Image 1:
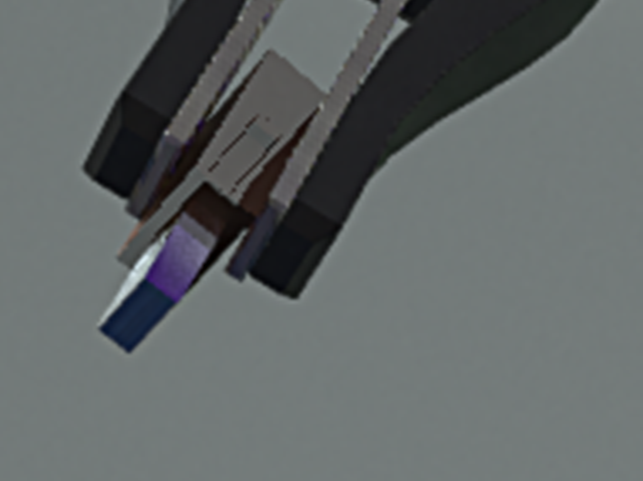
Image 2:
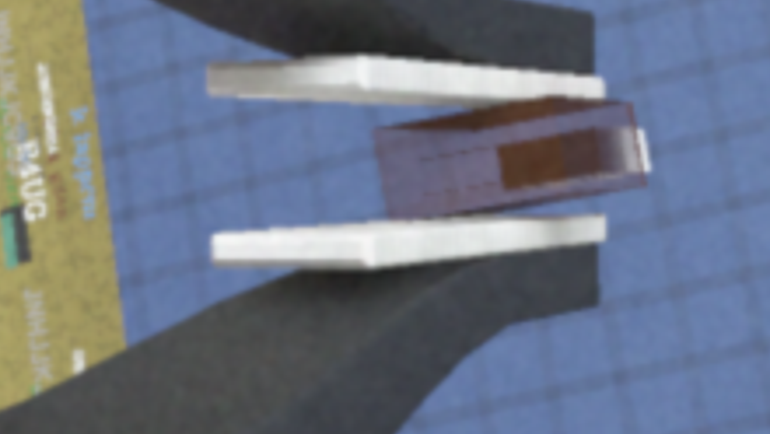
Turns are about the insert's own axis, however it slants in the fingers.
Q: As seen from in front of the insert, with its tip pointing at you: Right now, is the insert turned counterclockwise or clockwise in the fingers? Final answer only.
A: Clockwise
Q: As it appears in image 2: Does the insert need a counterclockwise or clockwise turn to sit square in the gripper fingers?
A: Clockwise
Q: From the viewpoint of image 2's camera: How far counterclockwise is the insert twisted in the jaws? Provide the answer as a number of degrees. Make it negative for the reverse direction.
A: 9
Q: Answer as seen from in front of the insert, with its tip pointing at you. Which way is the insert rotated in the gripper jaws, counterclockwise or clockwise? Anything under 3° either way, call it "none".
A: Clockwise
